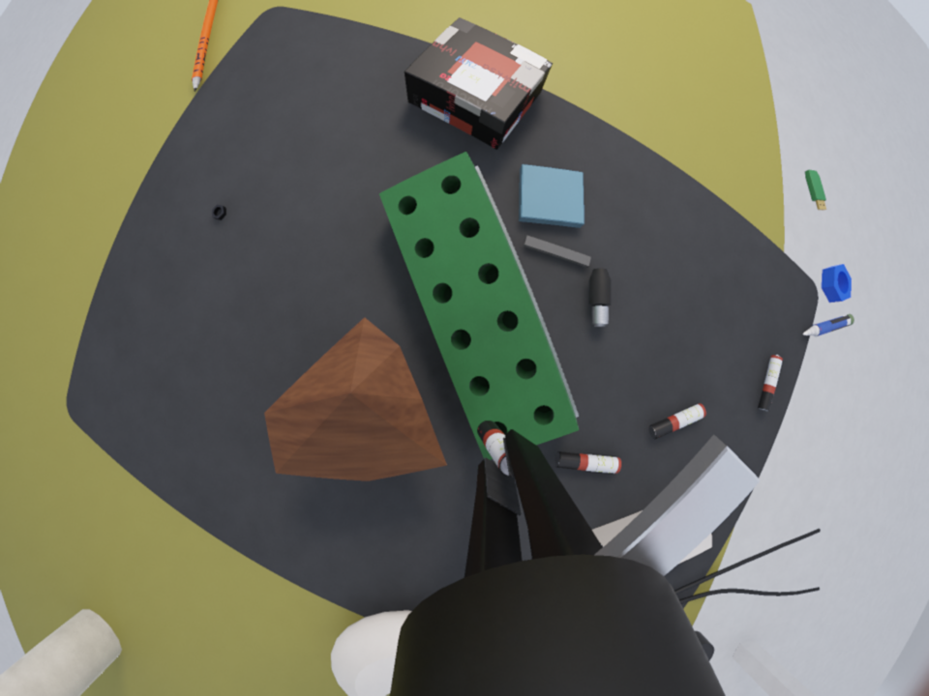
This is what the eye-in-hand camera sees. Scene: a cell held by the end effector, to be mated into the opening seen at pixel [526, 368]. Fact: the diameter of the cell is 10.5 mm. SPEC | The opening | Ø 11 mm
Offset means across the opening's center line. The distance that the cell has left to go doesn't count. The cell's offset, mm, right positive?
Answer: -18.1 mm

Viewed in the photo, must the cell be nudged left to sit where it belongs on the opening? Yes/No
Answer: No

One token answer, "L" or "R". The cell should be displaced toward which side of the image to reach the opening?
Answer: R

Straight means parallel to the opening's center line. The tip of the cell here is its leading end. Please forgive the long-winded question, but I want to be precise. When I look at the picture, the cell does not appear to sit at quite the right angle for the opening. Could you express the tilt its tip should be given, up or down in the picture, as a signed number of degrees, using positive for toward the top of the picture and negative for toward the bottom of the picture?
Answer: -2°

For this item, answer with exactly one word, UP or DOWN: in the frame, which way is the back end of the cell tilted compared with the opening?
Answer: DOWN

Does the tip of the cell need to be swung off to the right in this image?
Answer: Yes.

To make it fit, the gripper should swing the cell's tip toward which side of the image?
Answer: Right

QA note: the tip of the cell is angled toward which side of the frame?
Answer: Left

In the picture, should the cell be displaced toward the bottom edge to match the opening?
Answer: No

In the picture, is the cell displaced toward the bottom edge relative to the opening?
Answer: Yes

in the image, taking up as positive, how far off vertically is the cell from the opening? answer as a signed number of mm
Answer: -29.5 mm
